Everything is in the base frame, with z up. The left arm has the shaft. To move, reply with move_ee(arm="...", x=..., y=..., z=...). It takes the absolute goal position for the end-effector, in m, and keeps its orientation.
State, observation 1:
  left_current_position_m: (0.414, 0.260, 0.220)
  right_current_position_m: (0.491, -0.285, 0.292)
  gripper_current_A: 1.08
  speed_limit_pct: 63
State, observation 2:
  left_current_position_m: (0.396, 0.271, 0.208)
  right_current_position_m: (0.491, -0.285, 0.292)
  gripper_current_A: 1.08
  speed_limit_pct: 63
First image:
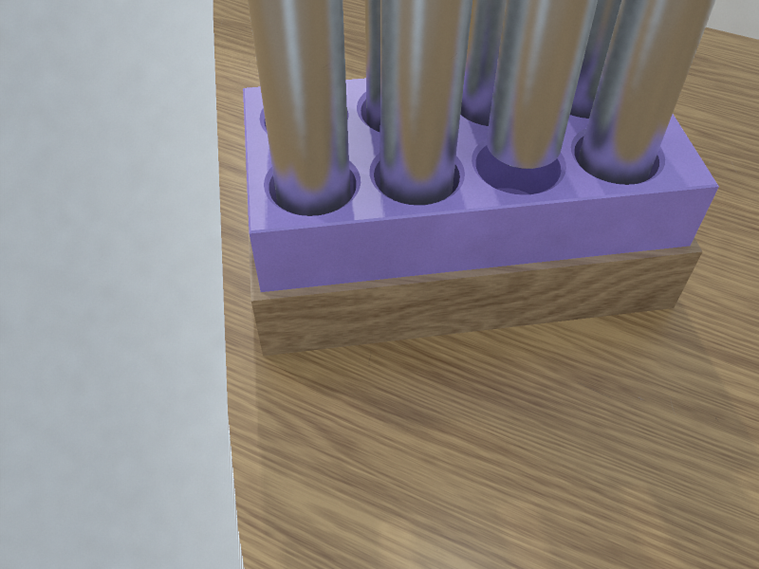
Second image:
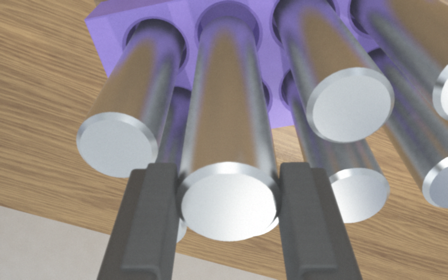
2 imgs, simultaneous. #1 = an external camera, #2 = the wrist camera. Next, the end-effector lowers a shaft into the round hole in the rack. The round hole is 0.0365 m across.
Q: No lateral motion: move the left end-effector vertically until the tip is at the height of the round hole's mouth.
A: move_ee(arm="left", x=0.396, y=0.271, z=0.201)
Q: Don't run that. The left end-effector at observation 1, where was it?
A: (0.414, 0.260, 0.220)
